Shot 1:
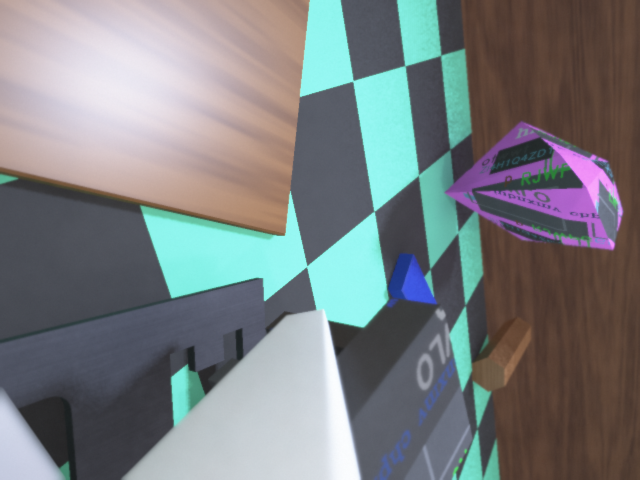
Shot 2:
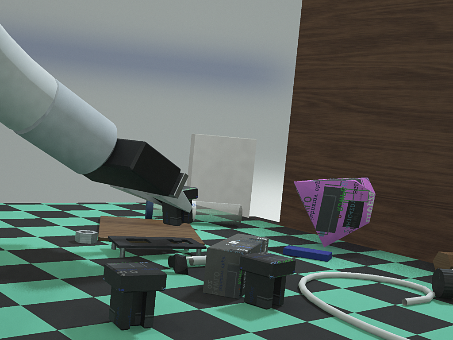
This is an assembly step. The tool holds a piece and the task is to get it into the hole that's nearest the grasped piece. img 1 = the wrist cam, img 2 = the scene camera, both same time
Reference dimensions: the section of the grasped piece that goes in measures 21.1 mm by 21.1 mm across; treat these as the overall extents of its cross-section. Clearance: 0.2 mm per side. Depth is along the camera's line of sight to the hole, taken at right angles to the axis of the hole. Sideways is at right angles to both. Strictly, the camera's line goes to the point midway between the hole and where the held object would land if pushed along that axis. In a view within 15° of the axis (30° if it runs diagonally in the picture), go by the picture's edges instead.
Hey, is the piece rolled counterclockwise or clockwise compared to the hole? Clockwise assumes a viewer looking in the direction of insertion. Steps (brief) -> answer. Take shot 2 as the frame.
Across its tip, its midline runs from (170, 225) to (184, 222)
Matched to the hole, that would run from (169, 224) to (186, 222)
So it's rolled about 23° counterclockwise
Final answer: Counterclockwise
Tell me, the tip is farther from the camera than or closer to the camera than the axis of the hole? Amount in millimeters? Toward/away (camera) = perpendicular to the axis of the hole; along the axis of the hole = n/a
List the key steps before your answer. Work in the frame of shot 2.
Shot 2: tip at (177, 223), hole at (179, 241)
Shot 1: tip at (263, 383), hole at (211, 386)
Let g be the gap along the axis, d the offset away from shot 2's camera, and s the offset to the right in shot 2
s ≈ -3.6 mm
In shot 2 it looks 17.6 mm out along the axis: 0.98 g + 0.18 d = 17.6
In shot 1 it looks -3.2 mm across the axis (down is positive): -0.98 d - 0.19 s = -3.2
Solving: g = 17.2 mm, d = 4.0 mm
Final answer: Farther, 4.0 mm
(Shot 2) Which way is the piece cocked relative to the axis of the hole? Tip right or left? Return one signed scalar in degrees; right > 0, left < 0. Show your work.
Tip at (177, 223)
10 mm back along its center line: (177, 213)
If it were straight, that would be at (178, 213)
The difference has a component of 1.3 px left
At about 1.0 px/mm, that's 1.3 / 1.0 = 1.3 mm
Its rear end leans asin(1.3 / 10) = 7° that way, so its tip points right
Final answer: +7
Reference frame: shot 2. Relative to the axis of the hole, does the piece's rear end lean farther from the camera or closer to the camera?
Closer
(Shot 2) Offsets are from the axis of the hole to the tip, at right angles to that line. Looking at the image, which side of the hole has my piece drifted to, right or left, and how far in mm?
Left, 3.6 mm
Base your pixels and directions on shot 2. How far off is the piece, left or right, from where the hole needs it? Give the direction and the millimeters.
3.6 mm left
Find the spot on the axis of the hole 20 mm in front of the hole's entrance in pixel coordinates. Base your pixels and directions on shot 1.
(281, 406)
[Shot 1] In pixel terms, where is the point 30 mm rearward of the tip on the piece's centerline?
(389, 429)
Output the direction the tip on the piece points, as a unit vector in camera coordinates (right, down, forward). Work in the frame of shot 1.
[-0.75, -0.04, 0.66]
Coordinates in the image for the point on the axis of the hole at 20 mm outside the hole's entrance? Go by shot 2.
(181, 221)
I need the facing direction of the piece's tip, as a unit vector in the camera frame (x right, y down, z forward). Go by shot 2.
[0.03, 0.99, 0.12]
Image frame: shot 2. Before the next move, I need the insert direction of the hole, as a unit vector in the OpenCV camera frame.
[-0.10, 0.99, 0.06]
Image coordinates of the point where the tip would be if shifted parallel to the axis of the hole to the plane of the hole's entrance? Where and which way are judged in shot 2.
(176, 240)
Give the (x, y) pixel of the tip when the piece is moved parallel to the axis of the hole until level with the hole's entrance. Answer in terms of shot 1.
(203, 368)
